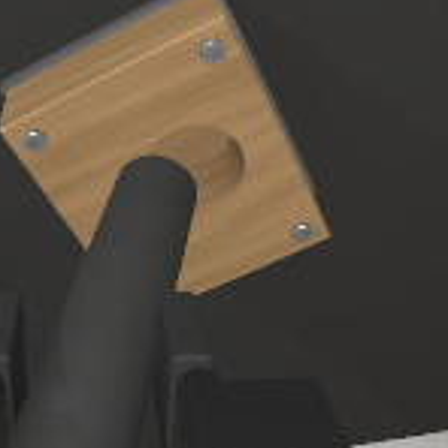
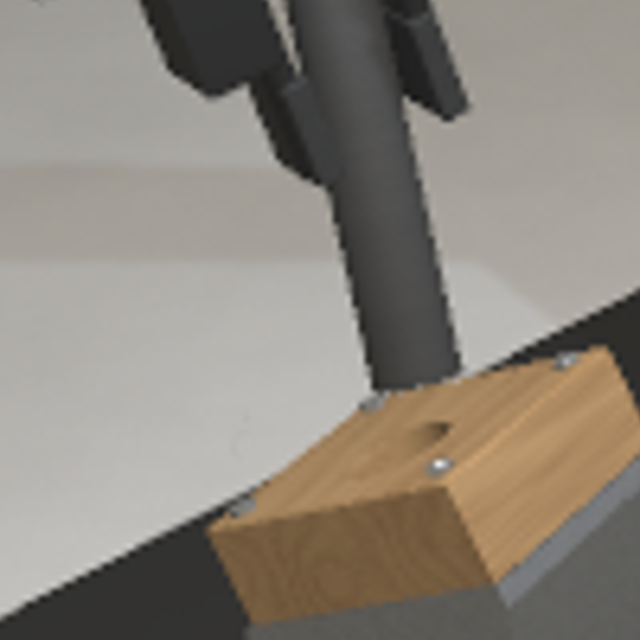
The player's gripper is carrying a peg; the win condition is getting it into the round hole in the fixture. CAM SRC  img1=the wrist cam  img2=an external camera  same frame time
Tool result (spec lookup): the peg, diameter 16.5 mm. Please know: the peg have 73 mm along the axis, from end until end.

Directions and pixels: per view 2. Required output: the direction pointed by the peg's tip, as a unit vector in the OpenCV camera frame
[0.20, 0.96, 0.18]

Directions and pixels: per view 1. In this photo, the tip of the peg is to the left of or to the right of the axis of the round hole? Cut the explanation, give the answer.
left

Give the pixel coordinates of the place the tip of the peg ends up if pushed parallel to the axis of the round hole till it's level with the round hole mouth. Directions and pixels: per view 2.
(440, 425)

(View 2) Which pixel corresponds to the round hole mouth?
(396, 450)

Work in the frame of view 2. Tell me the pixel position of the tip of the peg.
(418, 381)

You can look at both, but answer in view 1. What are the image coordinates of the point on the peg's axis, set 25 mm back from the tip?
(131, 267)

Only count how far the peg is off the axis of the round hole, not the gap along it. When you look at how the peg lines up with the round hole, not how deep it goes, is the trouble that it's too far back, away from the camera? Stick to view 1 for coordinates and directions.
No

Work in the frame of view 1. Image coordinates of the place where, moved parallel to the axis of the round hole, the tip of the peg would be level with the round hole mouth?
(153, 167)

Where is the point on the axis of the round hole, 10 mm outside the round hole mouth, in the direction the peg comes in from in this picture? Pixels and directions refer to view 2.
(372, 401)

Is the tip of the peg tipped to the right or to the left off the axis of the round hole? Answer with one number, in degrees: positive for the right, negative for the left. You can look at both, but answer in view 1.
14

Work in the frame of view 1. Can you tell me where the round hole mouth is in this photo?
(195, 169)

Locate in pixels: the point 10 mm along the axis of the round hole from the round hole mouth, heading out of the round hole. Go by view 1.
(201, 195)

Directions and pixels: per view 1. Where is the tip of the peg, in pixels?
(156, 191)
